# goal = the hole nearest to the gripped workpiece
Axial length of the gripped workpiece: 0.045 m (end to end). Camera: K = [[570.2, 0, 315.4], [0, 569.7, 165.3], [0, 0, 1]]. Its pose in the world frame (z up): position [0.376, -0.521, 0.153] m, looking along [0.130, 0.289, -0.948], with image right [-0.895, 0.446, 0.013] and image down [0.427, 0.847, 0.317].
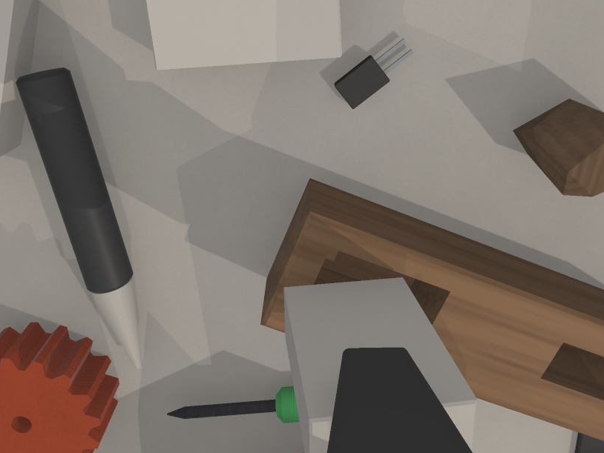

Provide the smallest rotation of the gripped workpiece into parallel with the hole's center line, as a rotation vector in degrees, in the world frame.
[3, 7, 0]
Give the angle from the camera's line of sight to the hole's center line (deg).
32 degrees
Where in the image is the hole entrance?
(377, 298)
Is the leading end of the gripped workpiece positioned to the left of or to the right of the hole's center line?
left
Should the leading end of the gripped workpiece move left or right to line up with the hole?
right
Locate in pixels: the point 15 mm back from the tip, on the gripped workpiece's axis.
(356, 341)
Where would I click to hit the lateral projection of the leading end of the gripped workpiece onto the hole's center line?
(378, 306)
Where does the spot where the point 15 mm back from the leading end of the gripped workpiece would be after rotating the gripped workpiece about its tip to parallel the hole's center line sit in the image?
(347, 343)
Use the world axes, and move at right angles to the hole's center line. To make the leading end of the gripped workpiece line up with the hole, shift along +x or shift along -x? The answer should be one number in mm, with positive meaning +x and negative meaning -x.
-8
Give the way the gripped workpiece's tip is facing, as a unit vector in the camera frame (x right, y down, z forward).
[-0.15, -0.30, 0.94]
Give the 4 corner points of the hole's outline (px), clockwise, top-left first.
(330, 247), (450, 291), (420, 345), (303, 305)
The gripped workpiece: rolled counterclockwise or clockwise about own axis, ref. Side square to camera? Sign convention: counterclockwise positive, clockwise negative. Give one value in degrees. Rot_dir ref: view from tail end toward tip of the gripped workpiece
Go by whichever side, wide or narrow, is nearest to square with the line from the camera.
-18
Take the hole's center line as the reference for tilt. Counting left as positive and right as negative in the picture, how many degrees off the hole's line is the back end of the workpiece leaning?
-8°
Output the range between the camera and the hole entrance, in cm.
15.1 cm
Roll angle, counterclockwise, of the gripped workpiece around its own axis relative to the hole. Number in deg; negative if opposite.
+23
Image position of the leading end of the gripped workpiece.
(343, 306)
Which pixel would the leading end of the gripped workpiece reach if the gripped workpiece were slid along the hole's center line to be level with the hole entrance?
(342, 298)
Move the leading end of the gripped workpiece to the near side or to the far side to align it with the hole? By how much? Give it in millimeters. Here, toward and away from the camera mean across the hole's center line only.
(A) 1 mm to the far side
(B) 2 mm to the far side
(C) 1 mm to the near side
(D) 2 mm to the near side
B
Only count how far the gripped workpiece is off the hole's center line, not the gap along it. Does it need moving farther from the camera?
Yes.
